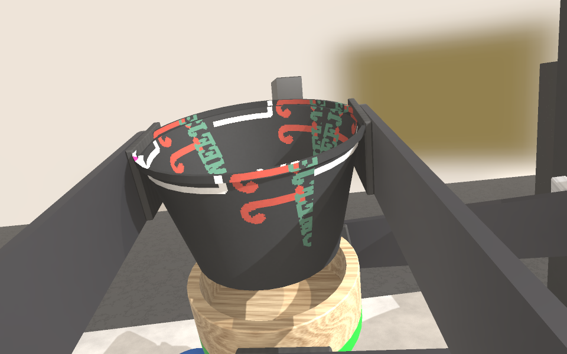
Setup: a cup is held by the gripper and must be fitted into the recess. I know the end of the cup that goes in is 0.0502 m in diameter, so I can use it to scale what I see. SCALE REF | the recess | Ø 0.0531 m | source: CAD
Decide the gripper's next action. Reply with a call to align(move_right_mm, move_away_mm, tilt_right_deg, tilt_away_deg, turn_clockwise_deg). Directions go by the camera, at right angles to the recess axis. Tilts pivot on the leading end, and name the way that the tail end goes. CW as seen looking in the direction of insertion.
align(0.0, 0.0, 0, 0, 0)
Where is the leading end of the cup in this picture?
[268, 242]
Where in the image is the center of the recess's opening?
[272, 266]
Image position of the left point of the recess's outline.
[199, 279]
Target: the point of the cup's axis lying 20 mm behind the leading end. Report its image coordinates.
[260, 191]
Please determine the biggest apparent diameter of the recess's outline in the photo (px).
149 px
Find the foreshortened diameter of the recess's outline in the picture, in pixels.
91 px
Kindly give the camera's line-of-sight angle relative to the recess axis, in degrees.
53.7 deg
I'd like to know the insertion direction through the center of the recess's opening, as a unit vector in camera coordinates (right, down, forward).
[0.12, 0.91, 0.40]
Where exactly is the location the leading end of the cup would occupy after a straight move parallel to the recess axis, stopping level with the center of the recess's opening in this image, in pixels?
[272, 266]
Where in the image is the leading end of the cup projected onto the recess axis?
[268, 242]
